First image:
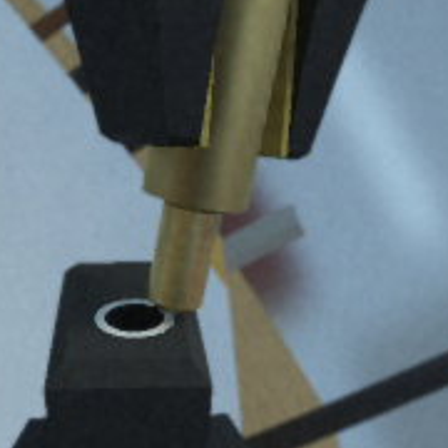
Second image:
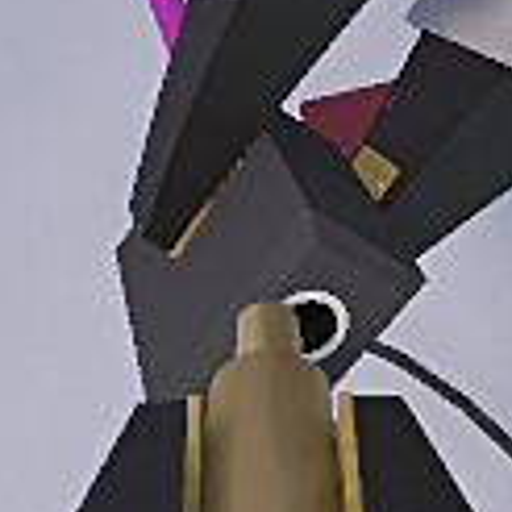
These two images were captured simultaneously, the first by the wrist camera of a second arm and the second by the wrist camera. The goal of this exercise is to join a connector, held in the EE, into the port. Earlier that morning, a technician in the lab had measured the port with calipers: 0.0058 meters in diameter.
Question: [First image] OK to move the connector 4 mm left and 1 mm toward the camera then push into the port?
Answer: No. Swing the connector's tail end 10° left and 7° toward the camera, pivoting on its tip. Then make that move, and slide it straight in.
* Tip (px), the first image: [172, 306]
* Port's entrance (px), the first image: [134, 317]
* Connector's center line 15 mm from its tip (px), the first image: [202, 156]
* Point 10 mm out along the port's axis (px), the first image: [133, 219]
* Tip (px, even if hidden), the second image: [268, 322]
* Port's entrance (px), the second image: [306, 327]
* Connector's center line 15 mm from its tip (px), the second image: [270, 431]
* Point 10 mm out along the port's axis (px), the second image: [336, 395]
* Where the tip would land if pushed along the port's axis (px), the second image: [266, 319]
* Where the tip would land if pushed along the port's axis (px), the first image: [172, 311]
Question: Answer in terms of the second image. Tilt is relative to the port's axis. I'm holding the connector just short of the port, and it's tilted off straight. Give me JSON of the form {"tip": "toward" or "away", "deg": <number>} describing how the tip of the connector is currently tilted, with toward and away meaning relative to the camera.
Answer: {"tip": "away", "deg": 5}
